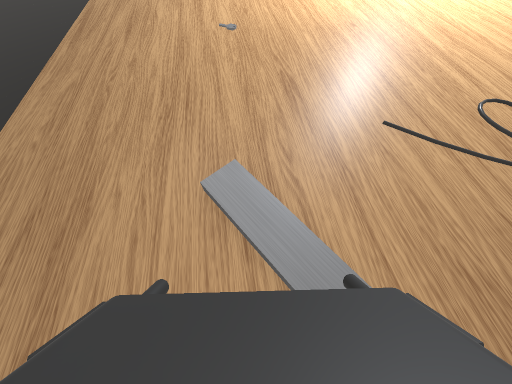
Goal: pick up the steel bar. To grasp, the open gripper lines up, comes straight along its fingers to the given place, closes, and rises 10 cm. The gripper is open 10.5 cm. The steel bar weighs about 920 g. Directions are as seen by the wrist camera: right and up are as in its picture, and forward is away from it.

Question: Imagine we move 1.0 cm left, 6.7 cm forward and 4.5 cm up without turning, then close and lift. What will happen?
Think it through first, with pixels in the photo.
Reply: Open fingertips: (190, 204) and (301, 202)
Their height above the table: 0.9 cm
Way in: clear.
The fingers overlap it by 1.1 cm from their tips.
They meet a corner or a slope.
That's too steep for friction to hold.
Answer: It slips out of the fingers as they lift.

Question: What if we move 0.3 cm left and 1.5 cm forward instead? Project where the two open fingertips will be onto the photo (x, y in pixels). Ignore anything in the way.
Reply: (175, 275) and (328, 271)

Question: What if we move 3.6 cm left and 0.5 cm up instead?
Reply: (110, 278) and (283, 273)

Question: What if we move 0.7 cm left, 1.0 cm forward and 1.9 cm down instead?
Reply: (165, 308) and (325, 303)

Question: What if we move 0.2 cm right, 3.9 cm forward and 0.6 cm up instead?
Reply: (193, 255) and (323, 251)

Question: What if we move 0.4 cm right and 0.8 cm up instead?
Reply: (175, 272) and (348, 267)

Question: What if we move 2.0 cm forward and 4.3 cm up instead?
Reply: (182, 211) and (329, 207)

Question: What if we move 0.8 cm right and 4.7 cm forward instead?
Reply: (203, 259) and (327, 256)
